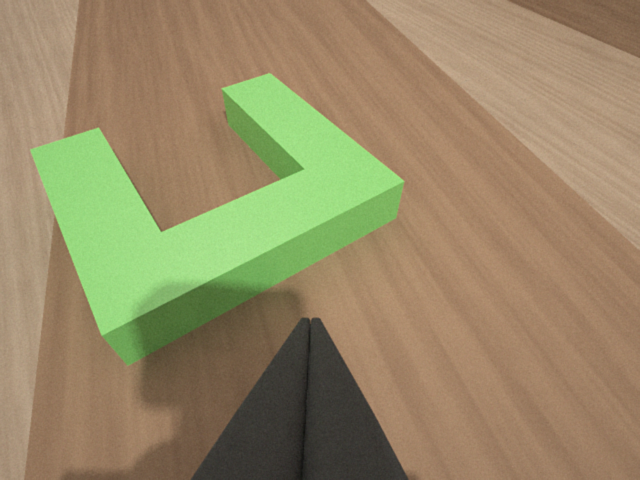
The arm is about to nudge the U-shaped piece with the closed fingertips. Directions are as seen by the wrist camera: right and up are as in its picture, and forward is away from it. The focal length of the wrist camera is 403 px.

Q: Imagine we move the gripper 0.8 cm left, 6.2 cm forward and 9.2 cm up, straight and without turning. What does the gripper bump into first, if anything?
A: The U-shaped piece

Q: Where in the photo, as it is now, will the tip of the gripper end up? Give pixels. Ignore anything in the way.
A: (296, 103)

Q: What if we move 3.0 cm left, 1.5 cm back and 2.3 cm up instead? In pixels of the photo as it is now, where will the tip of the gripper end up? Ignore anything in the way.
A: (198, 261)

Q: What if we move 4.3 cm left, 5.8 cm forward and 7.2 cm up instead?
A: (219, 145)
